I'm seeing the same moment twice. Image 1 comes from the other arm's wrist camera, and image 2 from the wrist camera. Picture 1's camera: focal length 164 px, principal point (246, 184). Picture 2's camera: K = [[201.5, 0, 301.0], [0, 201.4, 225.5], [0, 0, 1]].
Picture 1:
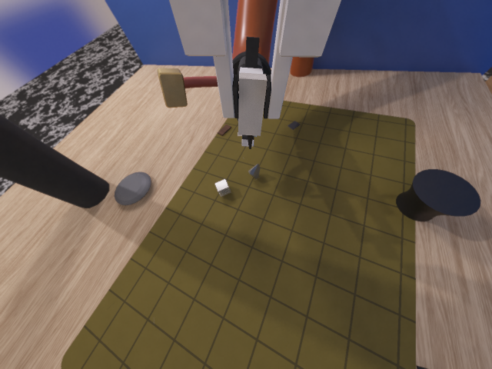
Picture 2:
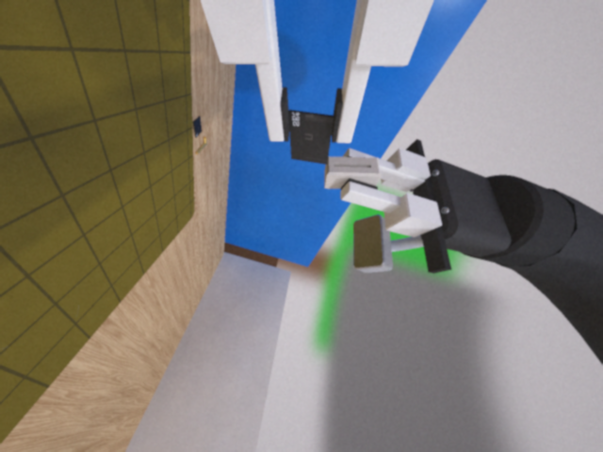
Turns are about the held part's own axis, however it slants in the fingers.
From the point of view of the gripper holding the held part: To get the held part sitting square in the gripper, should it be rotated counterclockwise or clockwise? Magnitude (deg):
Counterclockwise, 10°

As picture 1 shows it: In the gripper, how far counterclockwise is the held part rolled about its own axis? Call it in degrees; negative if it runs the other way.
10

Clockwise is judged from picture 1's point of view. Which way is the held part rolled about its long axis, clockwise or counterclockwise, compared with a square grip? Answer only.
Counterclockwise

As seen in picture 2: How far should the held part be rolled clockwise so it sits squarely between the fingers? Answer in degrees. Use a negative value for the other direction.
-10

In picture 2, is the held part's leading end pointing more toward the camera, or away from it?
Away
